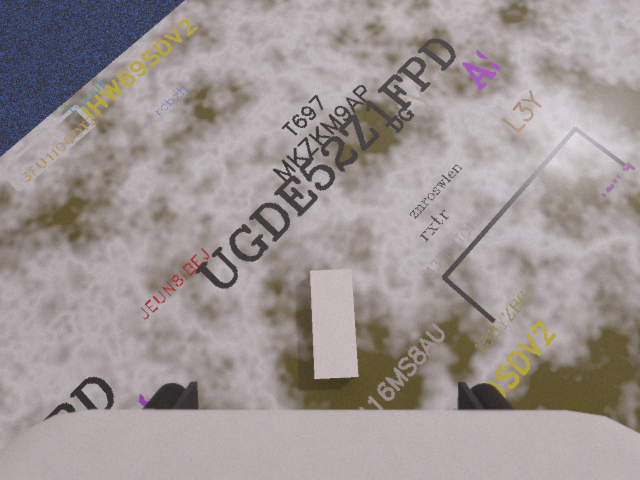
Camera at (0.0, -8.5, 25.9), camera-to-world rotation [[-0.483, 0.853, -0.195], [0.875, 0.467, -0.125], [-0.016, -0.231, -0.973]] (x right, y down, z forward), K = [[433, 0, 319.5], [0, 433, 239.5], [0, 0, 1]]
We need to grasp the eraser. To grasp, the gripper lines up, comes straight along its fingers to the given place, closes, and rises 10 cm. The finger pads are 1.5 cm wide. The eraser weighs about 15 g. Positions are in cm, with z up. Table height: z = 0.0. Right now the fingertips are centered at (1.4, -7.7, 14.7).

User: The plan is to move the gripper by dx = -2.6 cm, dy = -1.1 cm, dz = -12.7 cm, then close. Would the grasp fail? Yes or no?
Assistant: Yes

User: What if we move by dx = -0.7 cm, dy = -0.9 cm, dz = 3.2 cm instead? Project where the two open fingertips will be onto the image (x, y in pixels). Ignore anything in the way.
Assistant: (126, 376) and (481, 376)

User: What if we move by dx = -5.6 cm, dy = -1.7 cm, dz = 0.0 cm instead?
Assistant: (257, 187) and (487, 186)

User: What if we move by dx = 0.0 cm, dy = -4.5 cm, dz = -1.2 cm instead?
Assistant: (79, 321) and (299, 321)
